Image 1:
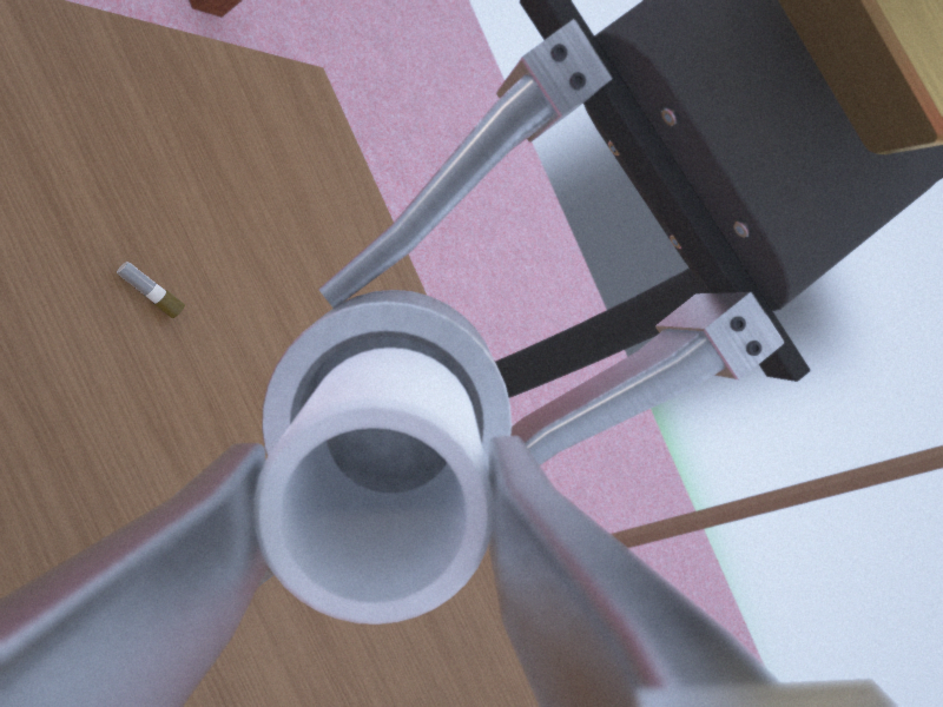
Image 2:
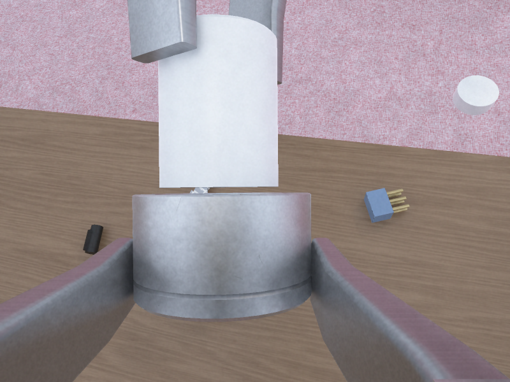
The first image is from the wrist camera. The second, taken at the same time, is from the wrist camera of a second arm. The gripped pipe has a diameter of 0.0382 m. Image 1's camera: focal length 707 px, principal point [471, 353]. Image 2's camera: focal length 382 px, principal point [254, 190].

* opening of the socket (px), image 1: [387, 426]
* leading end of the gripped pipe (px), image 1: [391, 431]
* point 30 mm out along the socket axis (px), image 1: [377, 470]
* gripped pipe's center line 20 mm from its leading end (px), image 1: [385, 460]
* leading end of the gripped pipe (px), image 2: [219, 187]
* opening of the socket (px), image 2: [223, 193]
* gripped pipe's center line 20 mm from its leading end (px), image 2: [219, 125]
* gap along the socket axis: 2 mm
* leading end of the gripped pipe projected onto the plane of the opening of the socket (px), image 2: [219, 193]
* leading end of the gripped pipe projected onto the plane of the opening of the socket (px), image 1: [391, 428]
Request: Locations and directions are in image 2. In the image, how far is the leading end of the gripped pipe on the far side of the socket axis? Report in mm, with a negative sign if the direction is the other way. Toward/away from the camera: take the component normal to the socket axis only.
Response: 0
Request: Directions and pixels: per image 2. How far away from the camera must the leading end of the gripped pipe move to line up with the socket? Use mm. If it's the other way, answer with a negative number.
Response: 0
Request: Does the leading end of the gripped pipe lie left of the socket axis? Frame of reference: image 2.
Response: yes
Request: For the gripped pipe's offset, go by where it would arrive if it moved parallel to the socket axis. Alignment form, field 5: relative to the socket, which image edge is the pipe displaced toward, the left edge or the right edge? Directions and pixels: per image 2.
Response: Left edge
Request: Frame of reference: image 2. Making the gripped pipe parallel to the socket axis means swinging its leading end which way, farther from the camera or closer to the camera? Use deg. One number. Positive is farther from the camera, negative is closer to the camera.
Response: 0
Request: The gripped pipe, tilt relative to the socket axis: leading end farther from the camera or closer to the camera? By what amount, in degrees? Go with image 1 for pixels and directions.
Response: 0°
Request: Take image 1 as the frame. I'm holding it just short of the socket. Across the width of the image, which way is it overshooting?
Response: To the right.
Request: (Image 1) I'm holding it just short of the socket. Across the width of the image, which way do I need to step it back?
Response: To the left.
